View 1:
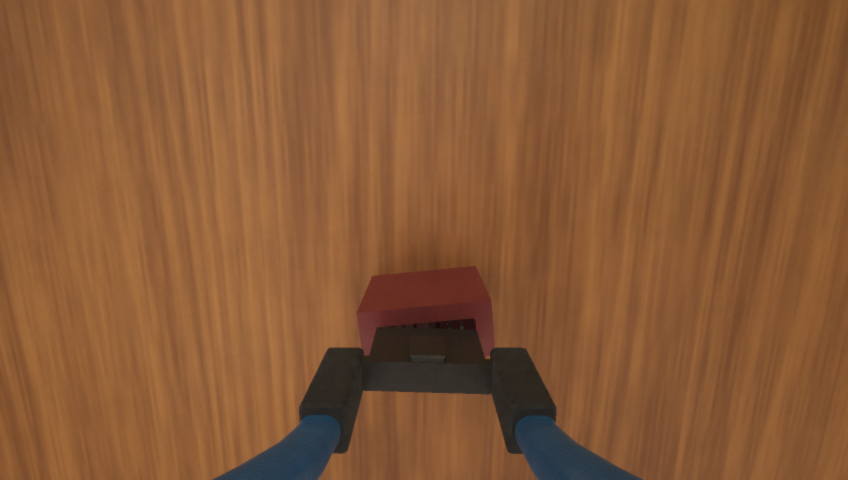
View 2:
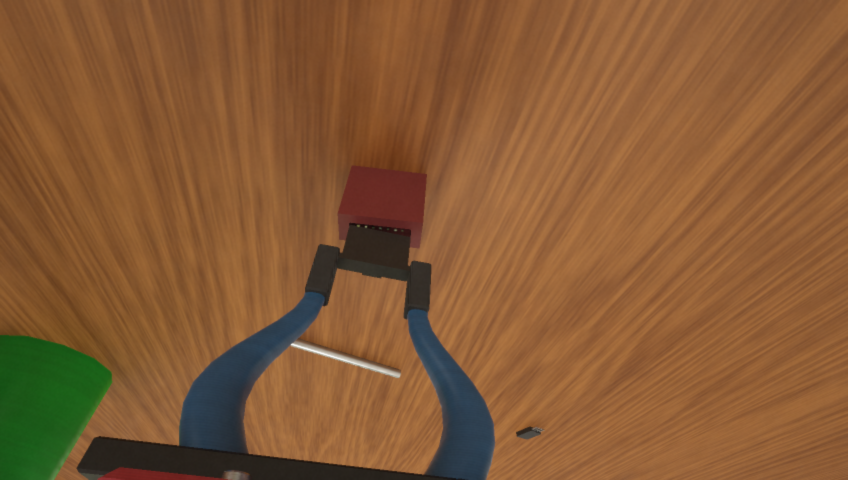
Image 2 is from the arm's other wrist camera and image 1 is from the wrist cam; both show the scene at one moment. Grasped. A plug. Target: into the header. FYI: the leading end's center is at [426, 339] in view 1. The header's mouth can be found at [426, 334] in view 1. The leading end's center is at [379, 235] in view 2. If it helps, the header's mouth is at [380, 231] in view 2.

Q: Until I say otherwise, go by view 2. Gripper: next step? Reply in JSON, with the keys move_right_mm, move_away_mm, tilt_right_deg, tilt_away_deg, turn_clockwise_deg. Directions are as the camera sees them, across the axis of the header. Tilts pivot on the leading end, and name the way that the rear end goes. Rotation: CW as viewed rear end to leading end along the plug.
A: {"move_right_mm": 0.0, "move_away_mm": 0.1, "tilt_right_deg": 0, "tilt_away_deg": 0, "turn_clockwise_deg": -8}
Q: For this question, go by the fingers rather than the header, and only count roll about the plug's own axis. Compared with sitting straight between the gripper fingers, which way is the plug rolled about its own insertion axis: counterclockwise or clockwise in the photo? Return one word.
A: clockwise
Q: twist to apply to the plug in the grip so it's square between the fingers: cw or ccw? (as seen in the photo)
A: ccw
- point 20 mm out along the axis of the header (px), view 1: [427, 388]
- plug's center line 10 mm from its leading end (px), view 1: [426, 363]
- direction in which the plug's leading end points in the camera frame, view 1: [0.00, -0.21, 0.98]
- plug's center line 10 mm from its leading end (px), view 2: [375, 257]
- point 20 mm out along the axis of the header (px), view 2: [371, 278]
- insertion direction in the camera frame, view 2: [0.05, -0.72, 0.69]
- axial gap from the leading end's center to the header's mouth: 1.9 mm
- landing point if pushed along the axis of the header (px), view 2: [380, 231]
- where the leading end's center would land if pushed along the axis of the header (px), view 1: [426, 335]
